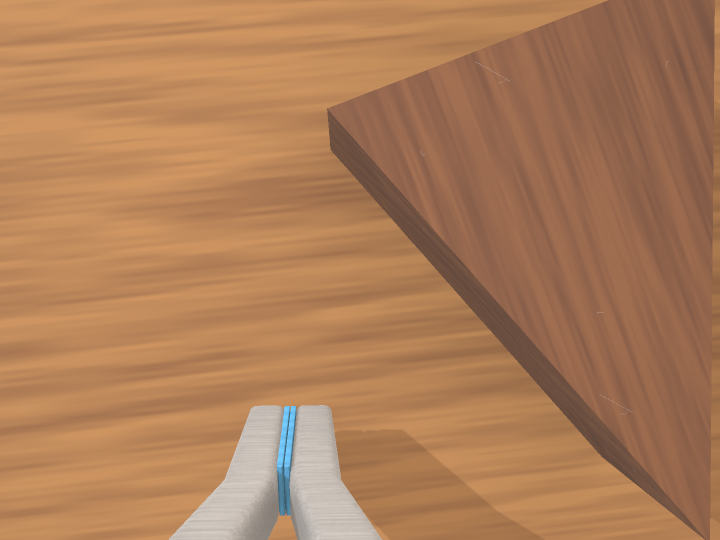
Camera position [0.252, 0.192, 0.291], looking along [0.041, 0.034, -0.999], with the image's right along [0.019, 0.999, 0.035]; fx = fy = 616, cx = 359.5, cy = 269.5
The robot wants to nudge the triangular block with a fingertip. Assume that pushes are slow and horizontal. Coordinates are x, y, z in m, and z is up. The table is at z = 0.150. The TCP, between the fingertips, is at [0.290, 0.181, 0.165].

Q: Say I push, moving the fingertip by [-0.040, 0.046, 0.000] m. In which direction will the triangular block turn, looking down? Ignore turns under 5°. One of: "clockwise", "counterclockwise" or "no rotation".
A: no rotation
